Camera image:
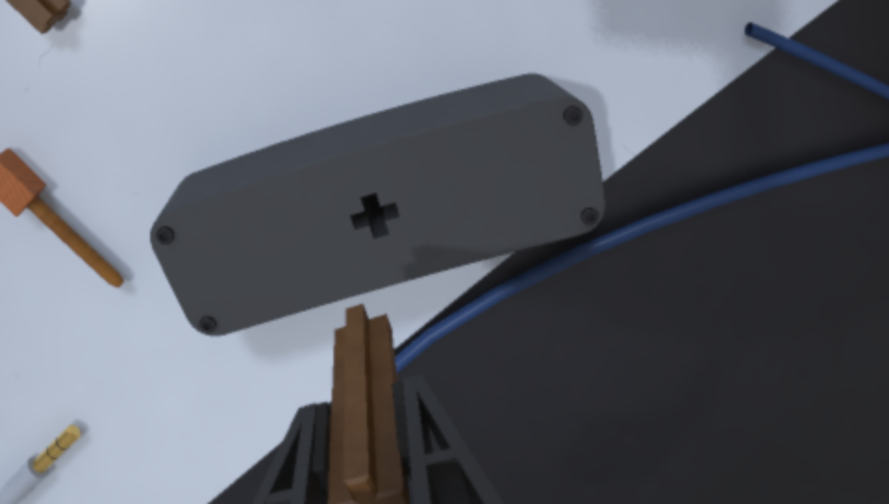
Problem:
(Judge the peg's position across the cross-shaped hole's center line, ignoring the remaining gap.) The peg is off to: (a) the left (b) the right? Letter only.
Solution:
a
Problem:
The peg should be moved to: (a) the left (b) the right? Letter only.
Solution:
b
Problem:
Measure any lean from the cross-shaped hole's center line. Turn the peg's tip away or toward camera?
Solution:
toward
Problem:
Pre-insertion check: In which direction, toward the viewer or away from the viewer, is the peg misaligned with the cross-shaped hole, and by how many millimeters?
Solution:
Away from the viewer, 11 mm
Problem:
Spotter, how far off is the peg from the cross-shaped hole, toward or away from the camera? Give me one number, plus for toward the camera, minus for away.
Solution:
-11 mm
